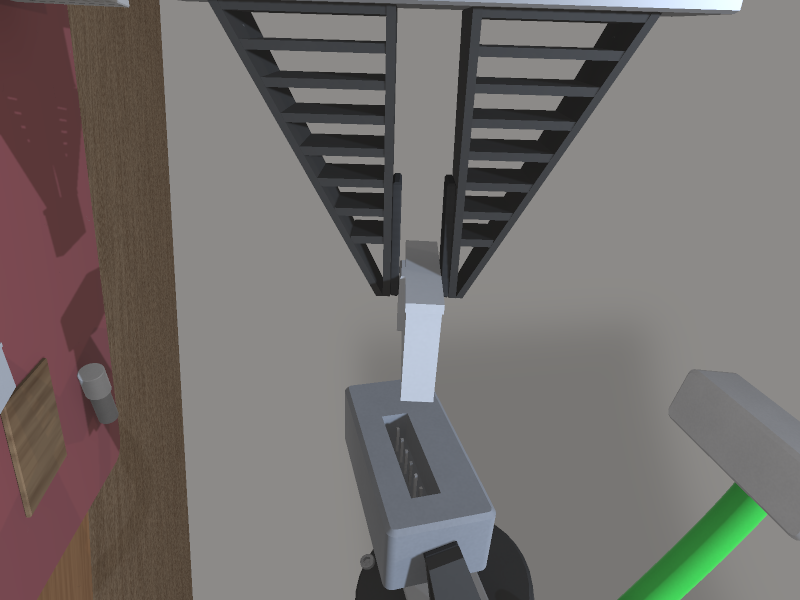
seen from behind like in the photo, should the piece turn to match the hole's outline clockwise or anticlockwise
anticlockwise
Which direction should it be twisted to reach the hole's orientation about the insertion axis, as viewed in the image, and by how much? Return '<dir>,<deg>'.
counterclockwise,16
